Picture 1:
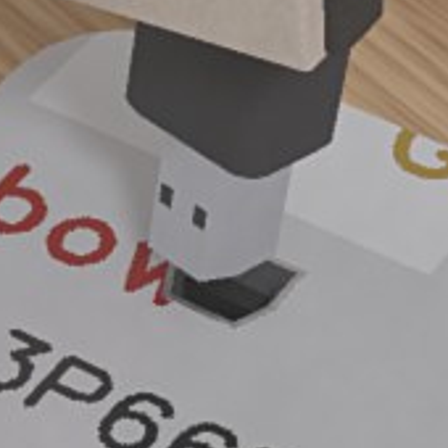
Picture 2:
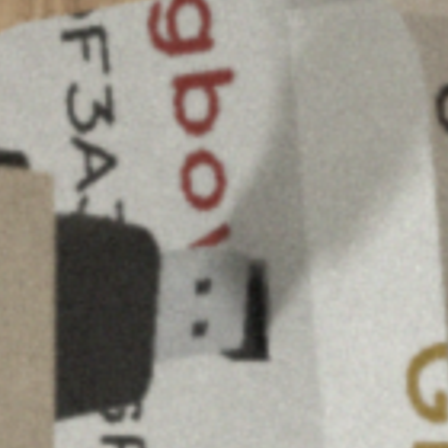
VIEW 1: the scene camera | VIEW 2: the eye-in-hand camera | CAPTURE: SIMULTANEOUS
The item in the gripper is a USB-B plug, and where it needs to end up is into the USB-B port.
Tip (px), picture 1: (205,249)
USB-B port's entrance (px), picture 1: (226,280)
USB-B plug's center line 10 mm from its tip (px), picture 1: (223,143)
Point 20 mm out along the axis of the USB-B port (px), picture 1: (244,82)
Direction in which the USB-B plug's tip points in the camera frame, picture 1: [-0.08, 0.78, 0.62]
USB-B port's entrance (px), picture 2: (236,314)
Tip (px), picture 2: (213,292)
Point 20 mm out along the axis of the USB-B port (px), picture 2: (32,341)
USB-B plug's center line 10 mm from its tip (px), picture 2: (128,305)
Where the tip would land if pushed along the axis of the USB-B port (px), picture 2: (233,290)
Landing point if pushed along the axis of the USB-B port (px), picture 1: (203,270)

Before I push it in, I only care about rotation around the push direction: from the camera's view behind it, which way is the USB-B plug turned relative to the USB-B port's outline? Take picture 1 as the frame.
Clockwise

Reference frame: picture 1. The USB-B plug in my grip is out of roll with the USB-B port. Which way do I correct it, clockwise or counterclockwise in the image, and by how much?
Counterclockwise, by 13°.

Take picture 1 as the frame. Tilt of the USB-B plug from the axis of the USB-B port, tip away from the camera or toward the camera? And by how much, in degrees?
Toward, 7°

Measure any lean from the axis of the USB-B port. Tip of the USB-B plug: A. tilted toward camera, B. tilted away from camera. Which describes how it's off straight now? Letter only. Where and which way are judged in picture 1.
A

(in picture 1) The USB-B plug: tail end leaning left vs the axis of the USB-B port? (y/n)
No

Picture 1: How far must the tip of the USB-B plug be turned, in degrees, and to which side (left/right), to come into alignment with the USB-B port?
4 degrees, right

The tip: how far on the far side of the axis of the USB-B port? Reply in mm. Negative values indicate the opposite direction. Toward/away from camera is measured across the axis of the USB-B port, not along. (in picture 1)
+1

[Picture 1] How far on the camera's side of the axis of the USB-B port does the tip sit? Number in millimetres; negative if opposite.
-1

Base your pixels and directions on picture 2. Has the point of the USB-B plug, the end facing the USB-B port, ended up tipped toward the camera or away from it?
Away from it

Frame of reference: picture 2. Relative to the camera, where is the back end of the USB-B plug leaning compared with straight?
Toward the camera
